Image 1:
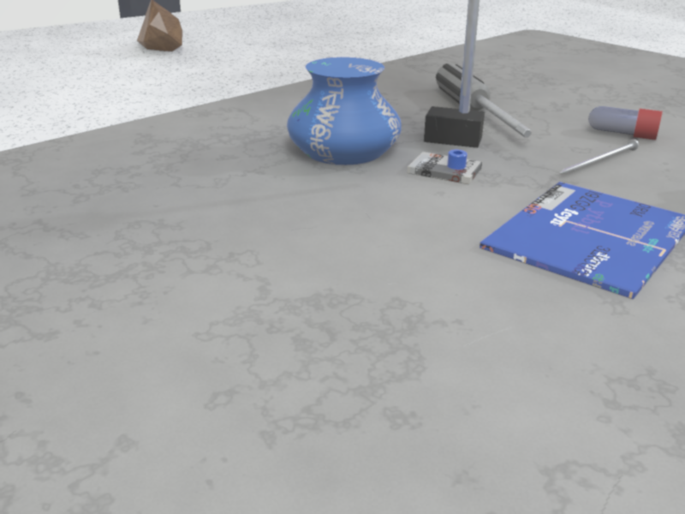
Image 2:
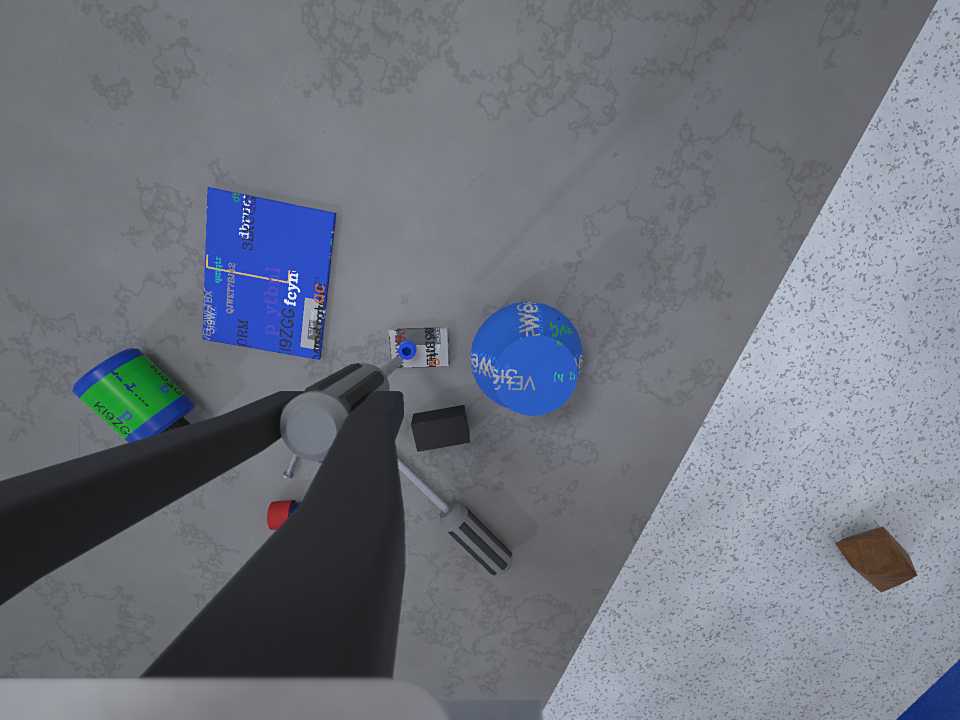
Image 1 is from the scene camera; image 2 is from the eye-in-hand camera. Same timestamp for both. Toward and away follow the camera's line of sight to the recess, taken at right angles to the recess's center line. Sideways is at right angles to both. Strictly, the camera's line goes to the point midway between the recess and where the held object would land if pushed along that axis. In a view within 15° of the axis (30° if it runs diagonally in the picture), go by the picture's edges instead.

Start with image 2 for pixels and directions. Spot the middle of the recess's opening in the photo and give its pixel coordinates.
(406, 351)

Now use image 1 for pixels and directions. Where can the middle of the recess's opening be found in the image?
(457, 152)

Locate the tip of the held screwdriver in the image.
(464, 111)

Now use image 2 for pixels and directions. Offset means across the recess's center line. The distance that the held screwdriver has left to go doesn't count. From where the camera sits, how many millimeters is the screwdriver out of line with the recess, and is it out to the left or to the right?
2 mm, to the left

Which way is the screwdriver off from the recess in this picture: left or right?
left

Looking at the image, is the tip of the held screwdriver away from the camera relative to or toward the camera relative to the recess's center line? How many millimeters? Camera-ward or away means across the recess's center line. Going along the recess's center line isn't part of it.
toward, 1 mm

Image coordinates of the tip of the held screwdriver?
(398, 360)

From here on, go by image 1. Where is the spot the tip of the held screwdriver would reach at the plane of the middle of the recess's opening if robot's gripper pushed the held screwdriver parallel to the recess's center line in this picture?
(460, 154)

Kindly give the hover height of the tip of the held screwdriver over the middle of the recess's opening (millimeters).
23 mm

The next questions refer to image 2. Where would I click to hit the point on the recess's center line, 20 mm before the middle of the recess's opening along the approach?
(402, 361)

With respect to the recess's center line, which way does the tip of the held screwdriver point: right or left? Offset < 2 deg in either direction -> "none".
right

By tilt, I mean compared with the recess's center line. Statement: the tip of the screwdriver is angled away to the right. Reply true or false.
true

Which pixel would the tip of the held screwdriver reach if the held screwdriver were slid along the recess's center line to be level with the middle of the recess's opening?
(403, 349)

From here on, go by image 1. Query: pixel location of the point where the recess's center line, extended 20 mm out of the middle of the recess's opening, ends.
(461, 116)

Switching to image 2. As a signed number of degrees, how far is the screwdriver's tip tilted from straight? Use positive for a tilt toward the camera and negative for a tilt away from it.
-7.6°

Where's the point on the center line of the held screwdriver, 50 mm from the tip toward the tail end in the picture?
(377, 377)

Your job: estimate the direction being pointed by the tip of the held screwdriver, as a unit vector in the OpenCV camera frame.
[0.00, -0.14, 0.99]

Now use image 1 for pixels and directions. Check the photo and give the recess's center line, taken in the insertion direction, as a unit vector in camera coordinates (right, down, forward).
[-0.01, 0.87, 0.49]

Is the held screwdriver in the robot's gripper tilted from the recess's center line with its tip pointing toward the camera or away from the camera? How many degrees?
away, 9.5 deg

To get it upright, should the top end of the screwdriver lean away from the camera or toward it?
away
